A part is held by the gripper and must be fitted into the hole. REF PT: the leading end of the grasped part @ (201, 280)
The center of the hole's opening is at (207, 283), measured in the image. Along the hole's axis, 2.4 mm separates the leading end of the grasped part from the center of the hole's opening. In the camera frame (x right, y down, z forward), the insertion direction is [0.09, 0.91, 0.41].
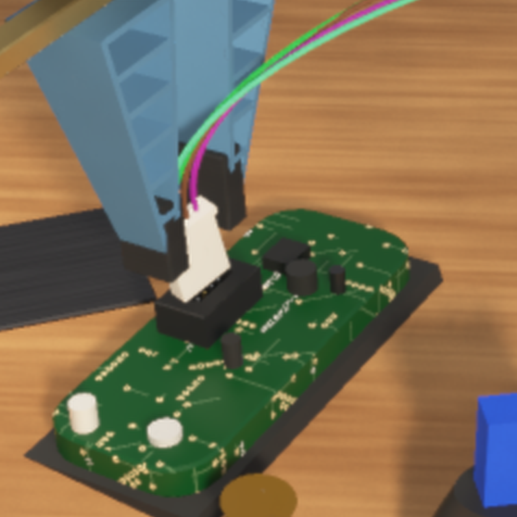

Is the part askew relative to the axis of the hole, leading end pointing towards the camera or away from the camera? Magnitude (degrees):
Away, 11°
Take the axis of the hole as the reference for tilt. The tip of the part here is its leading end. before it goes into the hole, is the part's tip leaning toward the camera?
no
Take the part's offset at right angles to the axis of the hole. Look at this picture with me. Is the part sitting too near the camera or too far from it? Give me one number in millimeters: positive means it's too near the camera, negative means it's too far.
+1.8 mm
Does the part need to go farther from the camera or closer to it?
Farther from the camera, by 1.8 mm.
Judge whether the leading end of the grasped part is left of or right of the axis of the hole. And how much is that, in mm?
Left, 1.4 mm
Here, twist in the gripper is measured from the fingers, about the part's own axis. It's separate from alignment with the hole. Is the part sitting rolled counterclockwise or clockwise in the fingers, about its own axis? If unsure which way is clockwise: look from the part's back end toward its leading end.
Clockwise
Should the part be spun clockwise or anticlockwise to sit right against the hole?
anticlockwise
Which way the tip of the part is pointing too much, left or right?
It points too much to the right.
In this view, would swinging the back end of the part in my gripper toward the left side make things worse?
Yes
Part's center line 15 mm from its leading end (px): (187, 236)
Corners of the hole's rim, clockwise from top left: (180, 296), (215, 264), (234, 270), (199, 302)
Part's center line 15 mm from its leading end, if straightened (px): (195, 228)
